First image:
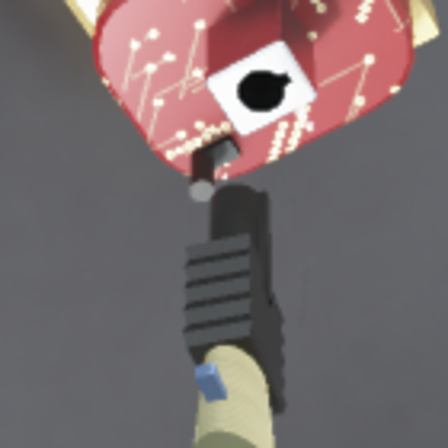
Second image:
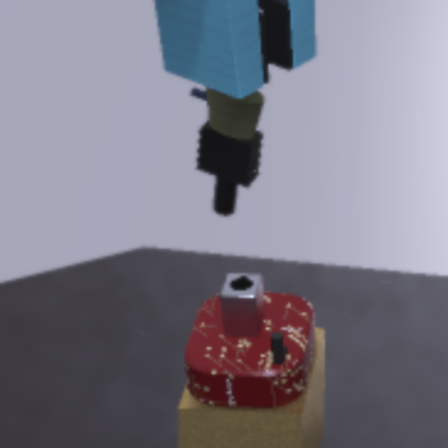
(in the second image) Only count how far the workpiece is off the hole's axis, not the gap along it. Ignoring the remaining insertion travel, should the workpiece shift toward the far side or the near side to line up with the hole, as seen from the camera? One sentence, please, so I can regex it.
It should shift toward the far side.
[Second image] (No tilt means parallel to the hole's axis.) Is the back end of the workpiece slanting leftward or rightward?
It slants rightward.
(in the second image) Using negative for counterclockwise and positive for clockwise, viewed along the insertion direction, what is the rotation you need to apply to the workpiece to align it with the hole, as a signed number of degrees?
-15°
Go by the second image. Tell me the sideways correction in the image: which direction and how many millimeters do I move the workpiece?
Right, 2.6 mm
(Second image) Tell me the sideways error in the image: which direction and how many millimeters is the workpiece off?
Left, 2.6 mm
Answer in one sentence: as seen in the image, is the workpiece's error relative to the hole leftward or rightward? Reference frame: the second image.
Its error is leftward.
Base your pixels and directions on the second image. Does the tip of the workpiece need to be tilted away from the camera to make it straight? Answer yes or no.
no
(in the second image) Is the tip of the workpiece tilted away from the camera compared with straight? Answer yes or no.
yes
